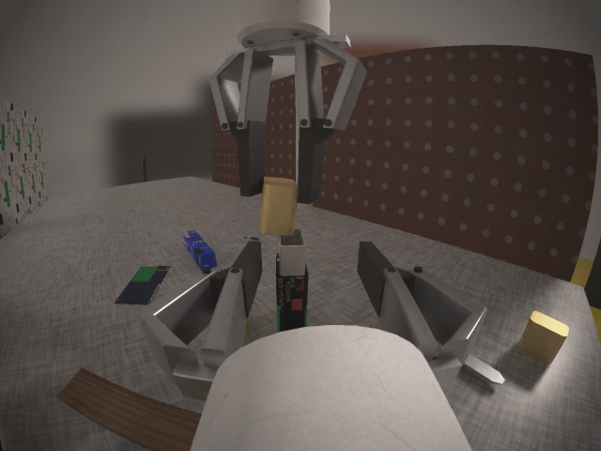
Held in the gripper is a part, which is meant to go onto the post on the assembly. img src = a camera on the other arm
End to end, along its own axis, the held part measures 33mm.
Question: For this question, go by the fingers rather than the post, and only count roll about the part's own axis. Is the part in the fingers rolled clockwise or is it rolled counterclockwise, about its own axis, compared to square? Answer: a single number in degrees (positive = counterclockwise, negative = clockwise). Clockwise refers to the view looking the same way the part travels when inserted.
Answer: 32
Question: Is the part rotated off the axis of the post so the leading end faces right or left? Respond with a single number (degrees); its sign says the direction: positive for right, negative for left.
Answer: -6
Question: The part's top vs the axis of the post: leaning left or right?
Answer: right
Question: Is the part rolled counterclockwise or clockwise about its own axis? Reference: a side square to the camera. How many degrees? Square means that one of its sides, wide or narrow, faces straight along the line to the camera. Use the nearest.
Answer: counterclockwise, 5°
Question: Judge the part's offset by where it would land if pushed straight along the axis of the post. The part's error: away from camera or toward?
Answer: Away from the camera.
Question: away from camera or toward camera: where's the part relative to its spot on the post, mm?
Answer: away from camera, 14 mm
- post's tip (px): [291, 236]
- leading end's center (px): [275, 225]
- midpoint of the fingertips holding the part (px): [279, 196]
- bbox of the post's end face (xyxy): [278, 228, 306, 246]
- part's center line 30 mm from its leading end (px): [279, 185]
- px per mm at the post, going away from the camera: 0.5
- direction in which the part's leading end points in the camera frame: [-0.12, 0.95, 0.28]
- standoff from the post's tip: 4 mm
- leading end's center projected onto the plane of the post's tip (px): [275, 230]
